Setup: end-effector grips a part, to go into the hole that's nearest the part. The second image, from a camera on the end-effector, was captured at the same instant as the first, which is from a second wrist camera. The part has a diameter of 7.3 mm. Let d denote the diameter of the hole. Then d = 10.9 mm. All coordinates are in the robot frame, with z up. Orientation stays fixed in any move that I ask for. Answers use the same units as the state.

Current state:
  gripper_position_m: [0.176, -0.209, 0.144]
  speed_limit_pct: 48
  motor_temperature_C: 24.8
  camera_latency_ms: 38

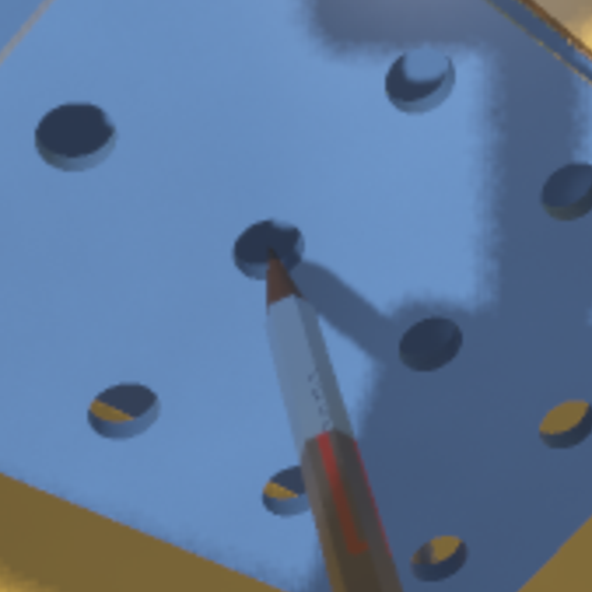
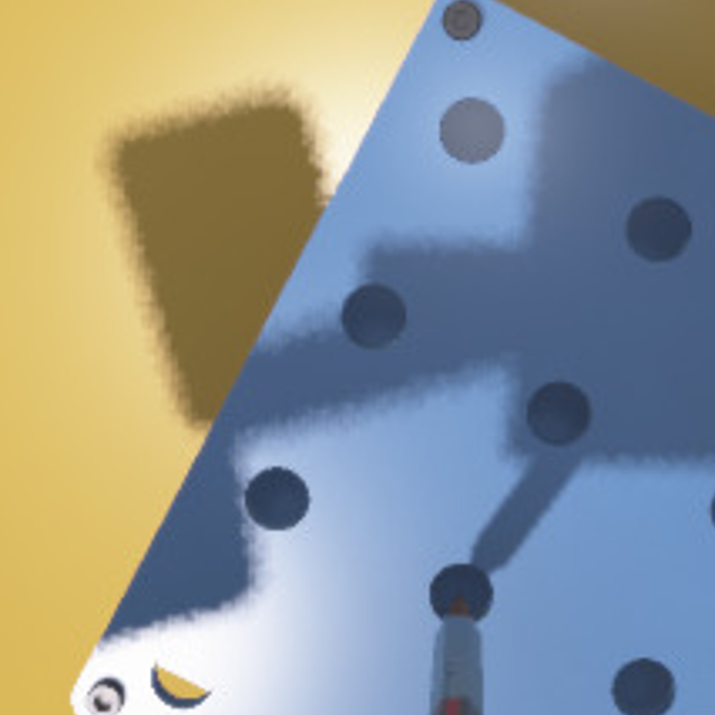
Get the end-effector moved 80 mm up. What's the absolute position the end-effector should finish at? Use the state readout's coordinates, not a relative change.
[0.176, -0.209, 0.224]
